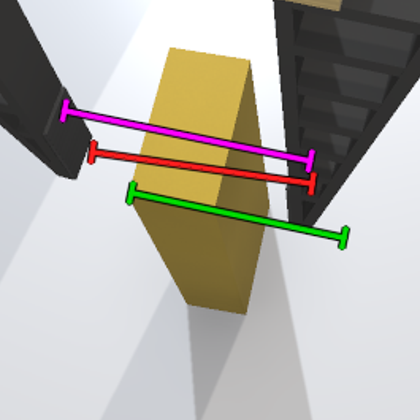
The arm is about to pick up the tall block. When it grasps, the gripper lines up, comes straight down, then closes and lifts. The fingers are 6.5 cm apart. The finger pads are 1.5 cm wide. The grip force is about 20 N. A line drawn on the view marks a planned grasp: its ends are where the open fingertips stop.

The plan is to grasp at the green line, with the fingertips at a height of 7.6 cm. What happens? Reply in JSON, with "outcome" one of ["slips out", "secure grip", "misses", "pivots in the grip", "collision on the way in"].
{"outcome": "secure grip"}
